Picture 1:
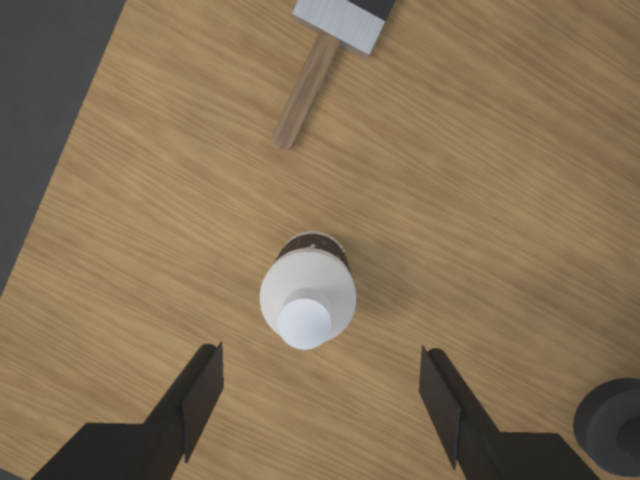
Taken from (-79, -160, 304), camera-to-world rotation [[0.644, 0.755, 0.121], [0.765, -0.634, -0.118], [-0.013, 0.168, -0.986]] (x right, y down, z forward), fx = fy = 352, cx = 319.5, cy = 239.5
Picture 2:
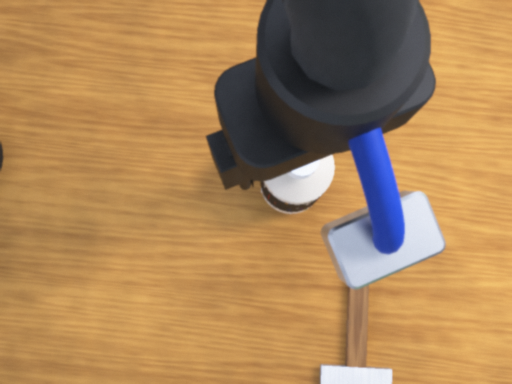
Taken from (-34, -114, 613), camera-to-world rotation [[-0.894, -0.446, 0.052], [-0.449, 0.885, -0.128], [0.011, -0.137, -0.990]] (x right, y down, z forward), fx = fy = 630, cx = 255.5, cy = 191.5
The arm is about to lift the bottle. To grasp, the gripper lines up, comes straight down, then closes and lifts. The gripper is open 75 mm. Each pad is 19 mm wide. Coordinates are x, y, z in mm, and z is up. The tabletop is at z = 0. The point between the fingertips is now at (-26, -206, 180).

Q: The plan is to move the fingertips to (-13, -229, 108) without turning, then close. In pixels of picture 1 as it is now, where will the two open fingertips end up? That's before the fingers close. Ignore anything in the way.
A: (244, 339) and (370, 342)

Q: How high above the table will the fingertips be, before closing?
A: 108 mm

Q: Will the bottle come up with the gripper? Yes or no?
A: No
